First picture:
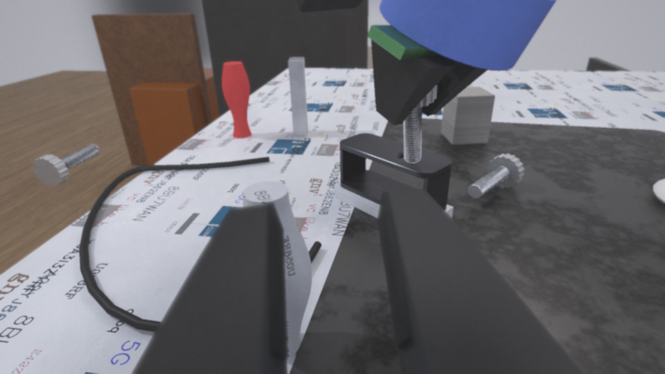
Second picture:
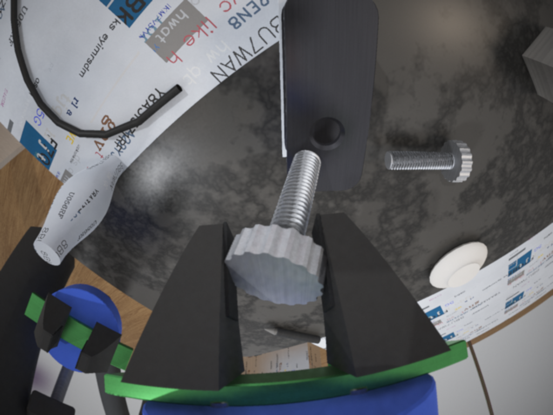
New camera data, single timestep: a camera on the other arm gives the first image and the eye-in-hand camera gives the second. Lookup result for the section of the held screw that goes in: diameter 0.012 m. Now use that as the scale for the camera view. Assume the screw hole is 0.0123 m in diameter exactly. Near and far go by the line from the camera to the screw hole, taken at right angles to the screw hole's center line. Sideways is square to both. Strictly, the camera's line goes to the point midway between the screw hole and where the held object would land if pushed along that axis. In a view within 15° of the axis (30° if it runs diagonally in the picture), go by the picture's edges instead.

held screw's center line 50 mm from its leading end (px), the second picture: (278, 260)
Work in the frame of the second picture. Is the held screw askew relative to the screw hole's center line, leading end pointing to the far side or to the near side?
near side
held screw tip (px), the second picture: (307, 161)
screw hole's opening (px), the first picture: (407, 156)
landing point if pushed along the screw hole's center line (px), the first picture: (412, 163)
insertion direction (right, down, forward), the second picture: [-0.01, -0.63, 0.78]
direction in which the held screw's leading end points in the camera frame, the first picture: [0.13, 0.74, 0.66]
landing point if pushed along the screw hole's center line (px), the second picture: (306, 156)
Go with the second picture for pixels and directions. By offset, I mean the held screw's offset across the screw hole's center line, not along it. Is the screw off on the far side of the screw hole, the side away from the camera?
Yes
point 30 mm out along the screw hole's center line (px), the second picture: (342, 171)
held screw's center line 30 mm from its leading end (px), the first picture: (412, 121)
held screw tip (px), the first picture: (412, 158)
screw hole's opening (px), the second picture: (327, 134)
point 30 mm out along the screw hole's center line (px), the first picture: (410, 115)
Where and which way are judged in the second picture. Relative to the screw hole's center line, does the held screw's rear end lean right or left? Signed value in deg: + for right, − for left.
-16
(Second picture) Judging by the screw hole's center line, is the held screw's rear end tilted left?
yes
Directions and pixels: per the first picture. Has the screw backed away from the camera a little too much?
No
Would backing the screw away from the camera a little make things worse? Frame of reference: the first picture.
No
